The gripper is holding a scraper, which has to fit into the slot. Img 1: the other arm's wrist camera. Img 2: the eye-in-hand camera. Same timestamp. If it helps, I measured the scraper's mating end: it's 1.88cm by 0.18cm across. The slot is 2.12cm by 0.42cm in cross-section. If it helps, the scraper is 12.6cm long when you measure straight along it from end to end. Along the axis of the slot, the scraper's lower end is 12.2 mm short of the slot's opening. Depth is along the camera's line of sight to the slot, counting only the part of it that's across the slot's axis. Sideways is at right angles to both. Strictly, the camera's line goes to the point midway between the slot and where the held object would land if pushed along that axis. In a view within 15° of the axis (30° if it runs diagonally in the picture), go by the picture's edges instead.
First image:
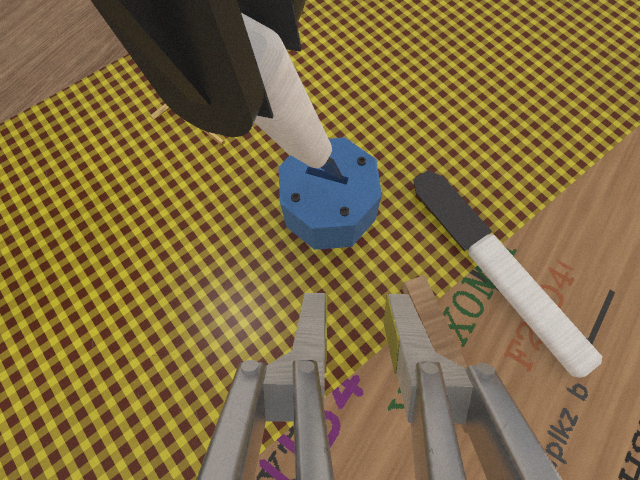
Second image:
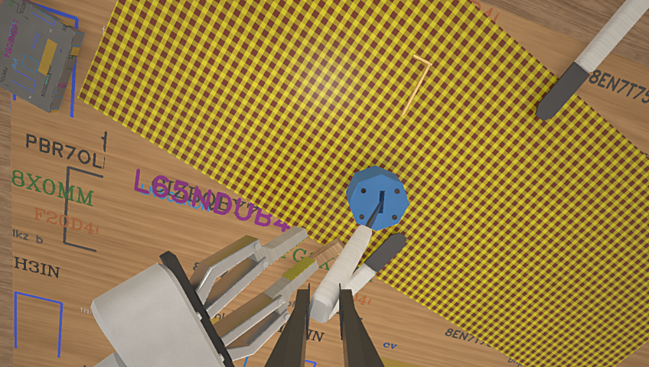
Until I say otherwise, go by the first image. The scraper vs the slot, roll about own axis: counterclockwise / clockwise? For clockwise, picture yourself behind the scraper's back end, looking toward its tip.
clockwise

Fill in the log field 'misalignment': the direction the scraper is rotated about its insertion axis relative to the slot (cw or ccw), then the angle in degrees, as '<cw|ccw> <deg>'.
cw 14
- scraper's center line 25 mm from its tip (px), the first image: [317, 160]
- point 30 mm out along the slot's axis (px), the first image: [326, 139]
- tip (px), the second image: [379, 208]

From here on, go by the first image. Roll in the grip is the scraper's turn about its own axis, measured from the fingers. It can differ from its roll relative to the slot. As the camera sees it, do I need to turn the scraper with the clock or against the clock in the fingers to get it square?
against

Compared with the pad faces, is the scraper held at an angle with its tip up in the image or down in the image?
up
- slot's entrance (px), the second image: [381, 202]
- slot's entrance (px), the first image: [327, 175]

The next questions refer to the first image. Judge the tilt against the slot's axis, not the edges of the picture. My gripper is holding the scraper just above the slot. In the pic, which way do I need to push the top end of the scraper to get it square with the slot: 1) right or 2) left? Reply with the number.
1
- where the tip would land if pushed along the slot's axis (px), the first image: [325, 182]
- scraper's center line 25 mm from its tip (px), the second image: [371, 220]

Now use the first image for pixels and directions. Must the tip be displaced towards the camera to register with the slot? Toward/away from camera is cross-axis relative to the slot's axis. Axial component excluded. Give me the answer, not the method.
no
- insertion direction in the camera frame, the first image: [0.01, 0.36, 0.93]
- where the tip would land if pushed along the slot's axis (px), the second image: [376, 202]
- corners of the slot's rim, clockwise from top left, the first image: [307, 166], [348, 177], [346, 184], [305, 173]

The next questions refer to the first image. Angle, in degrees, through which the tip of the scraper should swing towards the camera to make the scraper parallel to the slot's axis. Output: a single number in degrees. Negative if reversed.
22

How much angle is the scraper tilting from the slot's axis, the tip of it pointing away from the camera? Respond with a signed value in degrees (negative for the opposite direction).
22
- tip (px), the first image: [325, 169]
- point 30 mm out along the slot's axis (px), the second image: [388, 216]

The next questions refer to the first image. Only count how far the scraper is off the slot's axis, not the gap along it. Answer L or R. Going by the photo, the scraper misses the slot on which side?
L
